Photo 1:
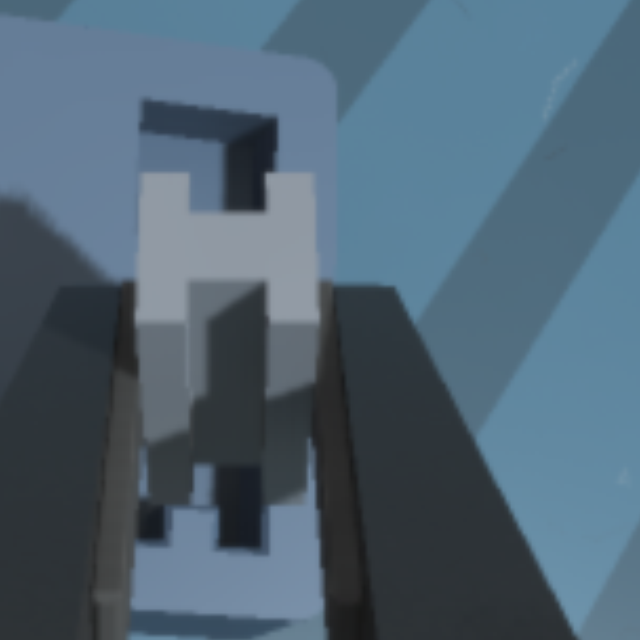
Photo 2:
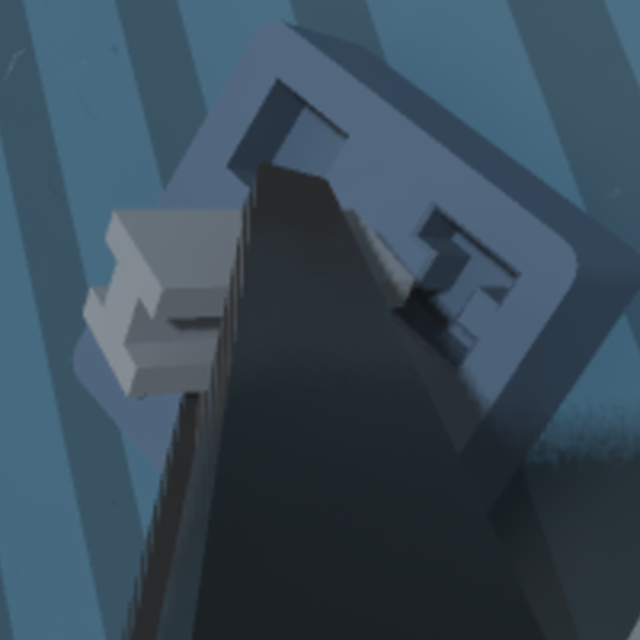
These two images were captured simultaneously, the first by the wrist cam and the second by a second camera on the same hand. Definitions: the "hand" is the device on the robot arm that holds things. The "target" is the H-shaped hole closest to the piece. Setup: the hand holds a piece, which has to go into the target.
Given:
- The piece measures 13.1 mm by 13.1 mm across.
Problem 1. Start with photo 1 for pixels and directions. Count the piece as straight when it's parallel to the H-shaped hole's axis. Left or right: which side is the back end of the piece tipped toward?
Left

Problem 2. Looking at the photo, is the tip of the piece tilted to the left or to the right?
To the right.

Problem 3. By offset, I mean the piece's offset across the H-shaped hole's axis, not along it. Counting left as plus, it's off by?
1.2 mm

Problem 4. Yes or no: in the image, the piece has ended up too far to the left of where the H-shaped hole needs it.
Yes

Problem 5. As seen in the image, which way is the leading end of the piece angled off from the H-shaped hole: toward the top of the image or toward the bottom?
bottom

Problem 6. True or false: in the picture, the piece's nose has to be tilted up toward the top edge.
True
